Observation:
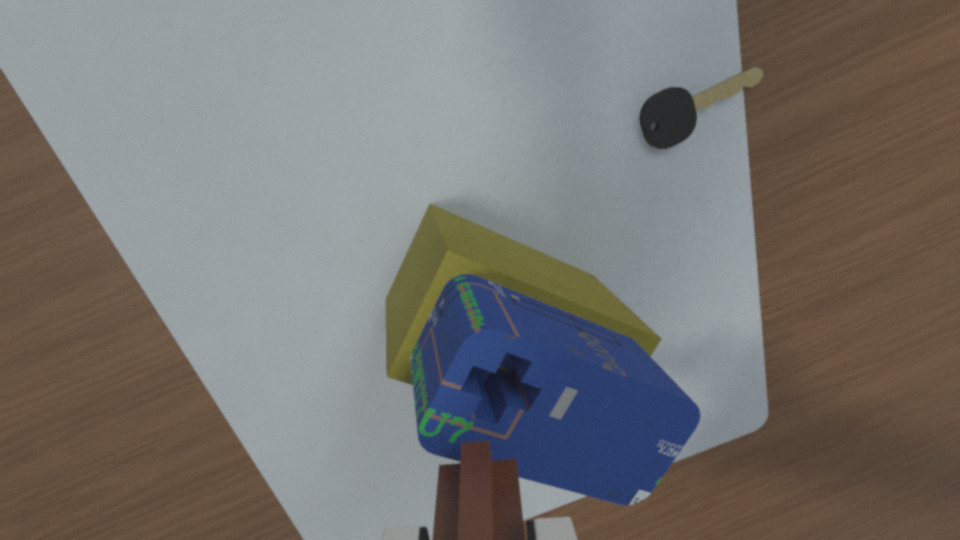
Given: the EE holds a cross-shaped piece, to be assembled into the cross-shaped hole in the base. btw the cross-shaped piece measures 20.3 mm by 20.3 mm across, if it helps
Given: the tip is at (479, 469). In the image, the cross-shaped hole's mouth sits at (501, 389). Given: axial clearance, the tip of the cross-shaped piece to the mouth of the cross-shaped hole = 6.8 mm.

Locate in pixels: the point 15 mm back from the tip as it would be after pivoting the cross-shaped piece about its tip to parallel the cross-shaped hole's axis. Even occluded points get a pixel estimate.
(490, 515)

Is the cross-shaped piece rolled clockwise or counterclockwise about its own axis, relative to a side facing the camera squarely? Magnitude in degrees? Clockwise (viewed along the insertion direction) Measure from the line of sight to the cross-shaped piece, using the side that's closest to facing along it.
Counterclockwise, 5 degrees

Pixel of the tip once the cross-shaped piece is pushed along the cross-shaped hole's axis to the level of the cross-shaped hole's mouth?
(474, 451)

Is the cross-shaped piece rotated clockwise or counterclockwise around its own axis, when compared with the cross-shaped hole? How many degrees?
Counterclockwise, 32 degrees

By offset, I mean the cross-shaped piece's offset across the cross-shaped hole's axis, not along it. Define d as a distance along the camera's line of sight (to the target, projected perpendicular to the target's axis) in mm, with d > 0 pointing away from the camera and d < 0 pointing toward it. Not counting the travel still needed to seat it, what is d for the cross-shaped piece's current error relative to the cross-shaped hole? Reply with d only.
17.0

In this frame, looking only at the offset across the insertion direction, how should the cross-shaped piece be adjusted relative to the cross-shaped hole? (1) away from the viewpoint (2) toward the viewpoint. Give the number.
2

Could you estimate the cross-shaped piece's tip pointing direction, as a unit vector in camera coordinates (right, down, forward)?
[-0.01, -0.38, 0.93]

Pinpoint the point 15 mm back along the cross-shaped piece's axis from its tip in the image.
(479, 517)
